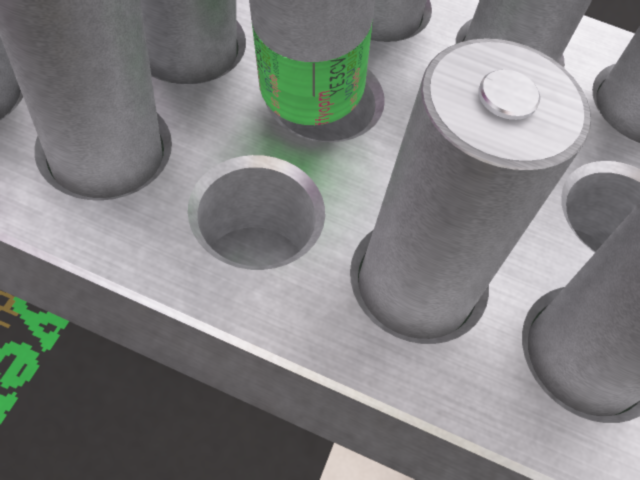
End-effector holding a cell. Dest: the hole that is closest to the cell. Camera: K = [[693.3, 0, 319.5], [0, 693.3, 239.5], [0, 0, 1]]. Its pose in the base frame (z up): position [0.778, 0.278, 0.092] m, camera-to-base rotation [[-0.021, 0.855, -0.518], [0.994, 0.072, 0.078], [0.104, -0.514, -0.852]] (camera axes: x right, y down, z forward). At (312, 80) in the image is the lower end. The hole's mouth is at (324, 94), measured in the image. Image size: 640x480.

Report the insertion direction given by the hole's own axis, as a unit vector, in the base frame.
[0.00, 0.00, -1.00]
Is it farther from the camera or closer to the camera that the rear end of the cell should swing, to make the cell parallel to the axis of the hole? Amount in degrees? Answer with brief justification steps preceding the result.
If it were straight, the cell would be seen about 44° from end-on
It's seen about 36° from end-on
Its rear end leans 44 - 36 = 8° closer to the camera, so its lower end points farther from the camera
Answer: farther, 8 degrees
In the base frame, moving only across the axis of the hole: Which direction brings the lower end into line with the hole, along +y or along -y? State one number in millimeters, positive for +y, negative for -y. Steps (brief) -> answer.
Move right ≈ 2.9 mm, along [0.08, 1.00, 0.00]
Move farther from the camera ≈ 2.6 mm, along [-1.00, 0.08, 0.00]
y: 2.9 × 1.0 + 2.6 × 0.08 = 3.1 mm
Answer: 3.1
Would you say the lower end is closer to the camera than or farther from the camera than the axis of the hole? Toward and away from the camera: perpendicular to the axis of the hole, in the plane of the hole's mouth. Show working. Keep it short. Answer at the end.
Lower end at (312, 80), hole at (324, 94)
Gap along the axis ≈ 6.0 mm
Pushed straight in, it lands at (309, 101)
Its miss has a component of 9.4 px closer to the camera
Scale that way ≈ 3.63 px/mm
Offset = 9.4 / 3.63 = 2.6 mm
Answer: closer
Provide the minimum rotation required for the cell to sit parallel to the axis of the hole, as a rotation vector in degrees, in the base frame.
[-5, -8, 0]
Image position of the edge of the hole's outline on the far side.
(329, 57)
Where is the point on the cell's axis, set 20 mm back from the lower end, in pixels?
(311, 10)
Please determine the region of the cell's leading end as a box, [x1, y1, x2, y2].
[258, 38, 365, 126]
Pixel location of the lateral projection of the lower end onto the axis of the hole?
(328, 73)
